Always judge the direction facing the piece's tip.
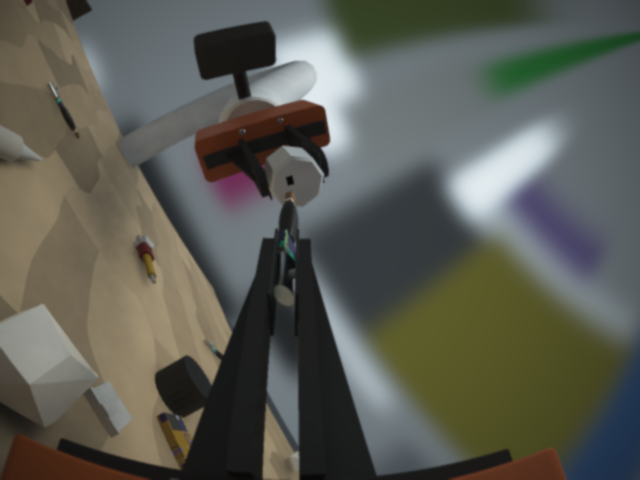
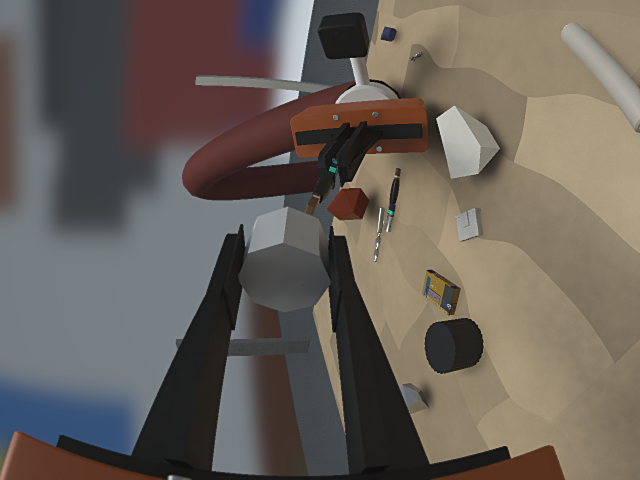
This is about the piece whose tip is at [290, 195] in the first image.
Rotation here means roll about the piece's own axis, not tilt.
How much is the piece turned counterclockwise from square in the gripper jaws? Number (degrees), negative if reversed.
-23
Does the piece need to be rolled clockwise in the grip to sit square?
No
